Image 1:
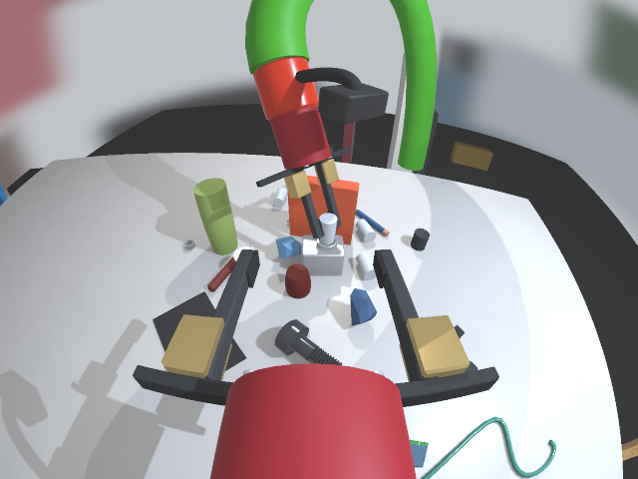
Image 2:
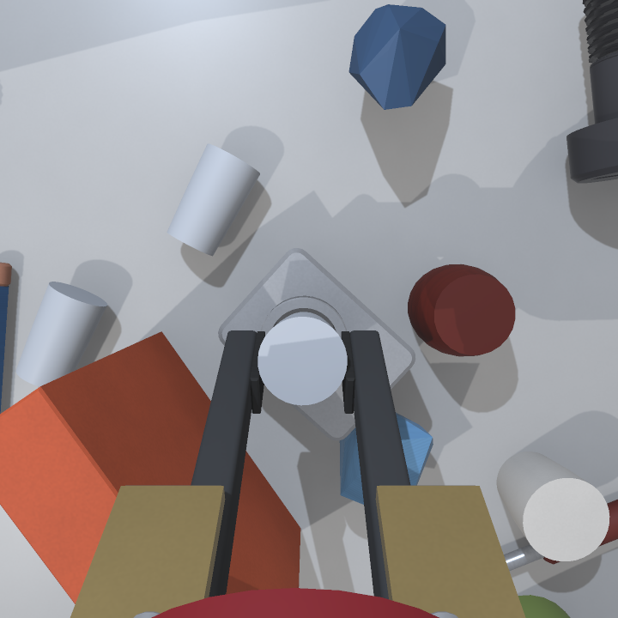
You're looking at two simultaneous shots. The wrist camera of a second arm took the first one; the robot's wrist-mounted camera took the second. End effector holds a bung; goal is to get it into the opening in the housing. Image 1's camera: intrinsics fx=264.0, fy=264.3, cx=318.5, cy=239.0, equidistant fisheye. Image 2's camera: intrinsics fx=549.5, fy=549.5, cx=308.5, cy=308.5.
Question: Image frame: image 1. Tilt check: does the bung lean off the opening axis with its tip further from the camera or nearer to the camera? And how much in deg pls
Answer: 0 deg
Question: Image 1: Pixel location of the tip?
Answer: (326,239)
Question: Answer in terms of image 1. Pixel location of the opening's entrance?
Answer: (326,239)
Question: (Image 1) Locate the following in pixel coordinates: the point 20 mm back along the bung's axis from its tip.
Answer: (327,227)
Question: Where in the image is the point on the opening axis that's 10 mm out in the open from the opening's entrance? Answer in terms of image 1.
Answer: (327,233)
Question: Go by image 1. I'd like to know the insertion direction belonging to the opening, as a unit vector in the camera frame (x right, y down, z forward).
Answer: [-0.02, 0.73, 0.68]
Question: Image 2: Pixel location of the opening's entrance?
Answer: (303,342)
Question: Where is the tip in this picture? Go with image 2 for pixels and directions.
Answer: (303,342)
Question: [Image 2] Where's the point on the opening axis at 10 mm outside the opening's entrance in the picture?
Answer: (303,347)
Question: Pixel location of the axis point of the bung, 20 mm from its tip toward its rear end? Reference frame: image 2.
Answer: (303,352)
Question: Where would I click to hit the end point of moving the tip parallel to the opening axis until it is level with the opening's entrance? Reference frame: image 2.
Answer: (303,342)
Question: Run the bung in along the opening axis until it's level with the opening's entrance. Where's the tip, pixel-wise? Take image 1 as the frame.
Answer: (326,239)
